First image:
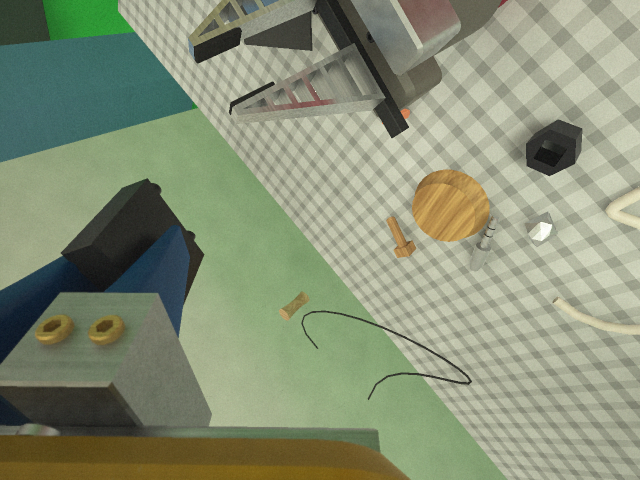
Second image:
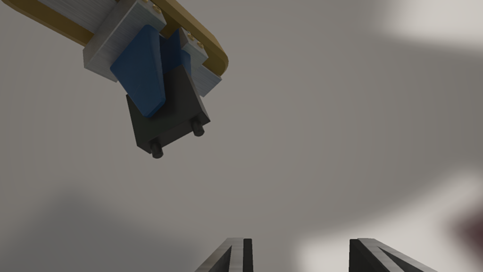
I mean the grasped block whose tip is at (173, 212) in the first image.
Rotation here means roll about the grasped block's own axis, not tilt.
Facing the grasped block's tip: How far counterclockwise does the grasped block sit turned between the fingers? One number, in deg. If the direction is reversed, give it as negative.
-20
